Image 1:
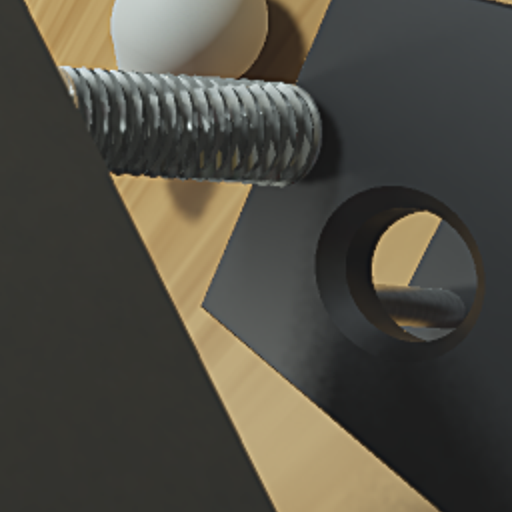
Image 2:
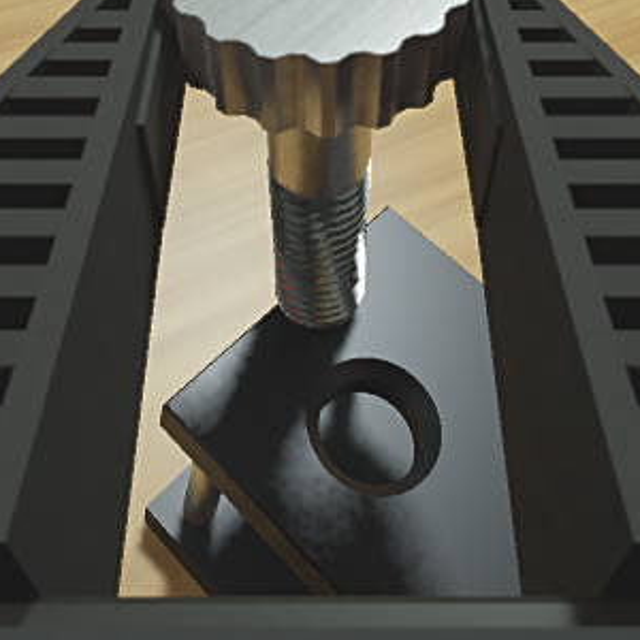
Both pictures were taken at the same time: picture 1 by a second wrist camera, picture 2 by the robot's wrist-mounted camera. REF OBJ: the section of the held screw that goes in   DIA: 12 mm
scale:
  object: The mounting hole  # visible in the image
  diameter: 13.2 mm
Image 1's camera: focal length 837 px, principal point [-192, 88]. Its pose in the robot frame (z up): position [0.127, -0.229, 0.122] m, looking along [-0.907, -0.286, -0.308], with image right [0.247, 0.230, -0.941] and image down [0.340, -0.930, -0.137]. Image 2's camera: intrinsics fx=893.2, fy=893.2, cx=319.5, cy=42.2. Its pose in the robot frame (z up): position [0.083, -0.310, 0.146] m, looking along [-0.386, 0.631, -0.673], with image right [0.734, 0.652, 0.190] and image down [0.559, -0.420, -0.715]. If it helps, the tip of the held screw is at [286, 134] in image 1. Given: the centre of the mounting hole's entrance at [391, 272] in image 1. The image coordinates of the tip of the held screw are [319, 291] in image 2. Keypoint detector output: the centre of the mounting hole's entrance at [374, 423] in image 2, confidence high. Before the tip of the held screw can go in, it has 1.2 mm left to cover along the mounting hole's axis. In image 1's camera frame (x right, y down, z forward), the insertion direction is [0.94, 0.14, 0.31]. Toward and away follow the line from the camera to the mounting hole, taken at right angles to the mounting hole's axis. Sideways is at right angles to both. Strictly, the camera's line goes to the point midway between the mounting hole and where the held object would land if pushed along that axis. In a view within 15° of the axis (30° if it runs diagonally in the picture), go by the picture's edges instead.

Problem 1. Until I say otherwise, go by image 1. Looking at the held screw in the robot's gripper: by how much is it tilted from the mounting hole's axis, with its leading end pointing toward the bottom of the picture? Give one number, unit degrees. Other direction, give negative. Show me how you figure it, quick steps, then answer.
Leading end at [286, 134]
20 mm back along its center line: [122, 123]
If it were straight, that would be at [143, 112]
The difference has a component of 11.6 px toward the bottom of the picture
At about 9.17 px/mm, that's 11.6 / 9.17 = 1.3 mm
Its rear end leans asin(1.3 / 20) = 4° that way, so its leading end points toward the top of the picture
Answer: -4
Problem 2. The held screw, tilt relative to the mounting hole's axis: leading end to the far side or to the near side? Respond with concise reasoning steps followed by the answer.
If it were straight, the held screw would be seen about 42° from end-on
It's seen about 52° from end-on
Its rear end leans 52 - 42 = 10° to the far side, so its leading end points to the near side
Answer: Near side
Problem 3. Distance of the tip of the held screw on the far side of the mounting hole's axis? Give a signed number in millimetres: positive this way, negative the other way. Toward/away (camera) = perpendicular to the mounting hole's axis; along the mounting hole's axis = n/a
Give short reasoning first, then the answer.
Image 1: leading end at [286, 134], mounting hole at [391, 272]
Image 2: leading end at [319, 291], mounting hole at [374, 423]
Let g be the gap along the axis, d the offset away from image 1's camera, and s the offset downward in image 1
s ≈ -13.0 mm
In image 1 it looks 9.7 mm out along the axis: 0.6 g + 0.8 d + 0.09 s = 9.7
In image 2 it looks -14.5 mm across the axis (right is positive): -0.99 d + 0.15 s = -14.5
Solving: g = 1.2 mm, d = 12.7 mm
Answer: 12.7
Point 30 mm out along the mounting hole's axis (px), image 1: [145, 248]
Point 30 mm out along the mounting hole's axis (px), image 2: [443, 294]
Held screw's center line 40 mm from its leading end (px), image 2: [319, 82]
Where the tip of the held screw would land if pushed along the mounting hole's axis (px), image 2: [317, 295]
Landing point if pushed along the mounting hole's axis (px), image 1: [294, 135]
